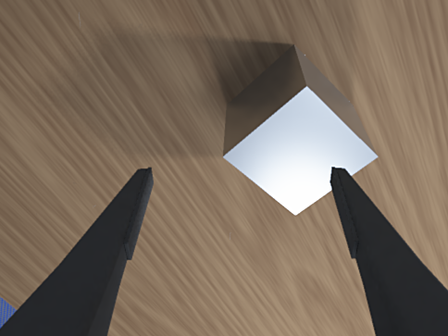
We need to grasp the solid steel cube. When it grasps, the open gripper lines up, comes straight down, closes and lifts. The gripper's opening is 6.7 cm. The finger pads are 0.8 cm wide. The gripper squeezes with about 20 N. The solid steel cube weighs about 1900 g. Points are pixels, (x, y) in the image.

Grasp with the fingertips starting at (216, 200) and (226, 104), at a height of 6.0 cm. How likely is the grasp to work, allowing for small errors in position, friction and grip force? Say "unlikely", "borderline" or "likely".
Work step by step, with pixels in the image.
Way in: clear.
The fingers overlap it by 0.2 cm from their tips.
They meet a corner or a slope.
That's too steep for friction to hold.
Answer: unlikely
